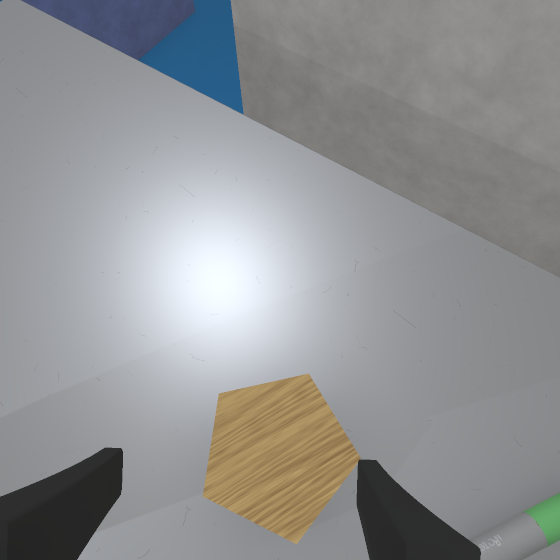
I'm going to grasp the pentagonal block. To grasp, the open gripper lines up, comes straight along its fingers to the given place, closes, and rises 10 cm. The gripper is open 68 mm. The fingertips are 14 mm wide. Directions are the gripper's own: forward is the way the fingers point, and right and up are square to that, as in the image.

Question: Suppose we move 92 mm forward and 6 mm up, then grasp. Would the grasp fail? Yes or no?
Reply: Yes

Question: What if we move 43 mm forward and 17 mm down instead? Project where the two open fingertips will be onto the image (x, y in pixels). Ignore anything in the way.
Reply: [164, 466] and [338, 474]

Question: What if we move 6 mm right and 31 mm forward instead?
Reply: [171, 433] and [359, 442]
